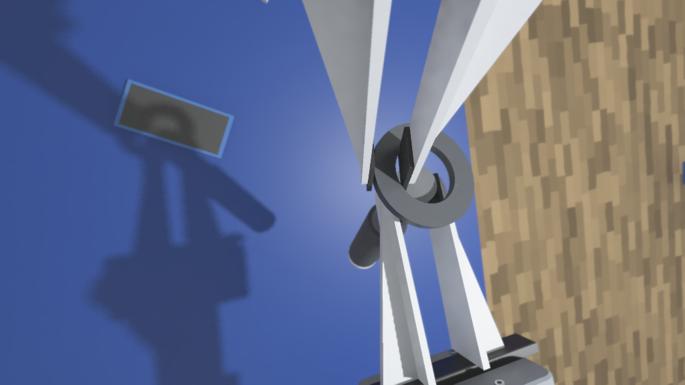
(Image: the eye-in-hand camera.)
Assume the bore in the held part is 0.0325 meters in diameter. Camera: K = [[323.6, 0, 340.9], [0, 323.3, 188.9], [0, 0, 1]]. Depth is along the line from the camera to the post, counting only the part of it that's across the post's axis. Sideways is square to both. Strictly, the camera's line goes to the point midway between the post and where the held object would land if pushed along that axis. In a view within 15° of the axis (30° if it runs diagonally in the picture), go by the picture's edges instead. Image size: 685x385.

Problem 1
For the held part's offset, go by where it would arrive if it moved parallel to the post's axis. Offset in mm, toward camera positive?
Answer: -2 mm
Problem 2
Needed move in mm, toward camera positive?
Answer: 2 mm
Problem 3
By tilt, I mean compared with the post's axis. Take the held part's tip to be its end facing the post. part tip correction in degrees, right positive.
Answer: 10
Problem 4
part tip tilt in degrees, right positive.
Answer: -10
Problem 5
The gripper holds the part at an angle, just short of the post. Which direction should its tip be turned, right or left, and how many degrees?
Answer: Right, 10 degrees
